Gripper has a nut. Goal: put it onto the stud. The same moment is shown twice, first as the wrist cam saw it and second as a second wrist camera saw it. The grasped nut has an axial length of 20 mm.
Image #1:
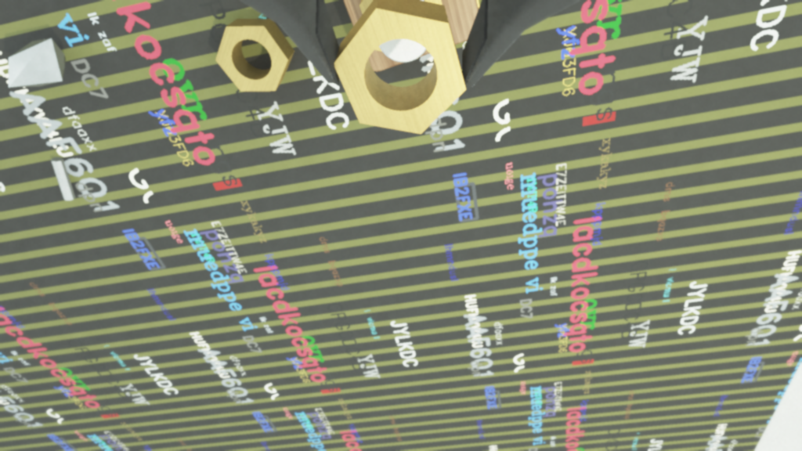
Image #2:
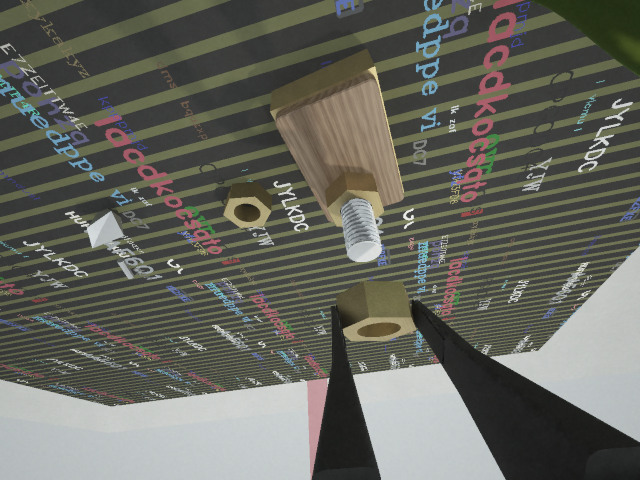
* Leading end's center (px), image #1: (401, 54)
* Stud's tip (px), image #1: (403, 34)
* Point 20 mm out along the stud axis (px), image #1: (403, 47)
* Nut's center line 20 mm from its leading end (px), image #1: (400, 76)
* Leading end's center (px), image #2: (372, 295)
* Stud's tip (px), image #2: (364, 252)
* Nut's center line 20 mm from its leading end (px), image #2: (378, 329)
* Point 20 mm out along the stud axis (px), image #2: (369, 278)
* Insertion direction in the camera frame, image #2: [-0.06, -0.76, 0.64]
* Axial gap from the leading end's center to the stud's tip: 32.4 mm
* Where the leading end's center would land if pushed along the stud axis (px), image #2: (363, 252)
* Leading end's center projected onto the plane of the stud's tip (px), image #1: (402, 33)
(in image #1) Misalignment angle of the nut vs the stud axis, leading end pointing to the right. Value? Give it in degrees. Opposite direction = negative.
0
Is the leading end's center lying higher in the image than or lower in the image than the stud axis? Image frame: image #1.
Higher
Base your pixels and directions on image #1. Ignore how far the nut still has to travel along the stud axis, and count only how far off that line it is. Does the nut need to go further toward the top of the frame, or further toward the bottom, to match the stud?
Further toward the bottom
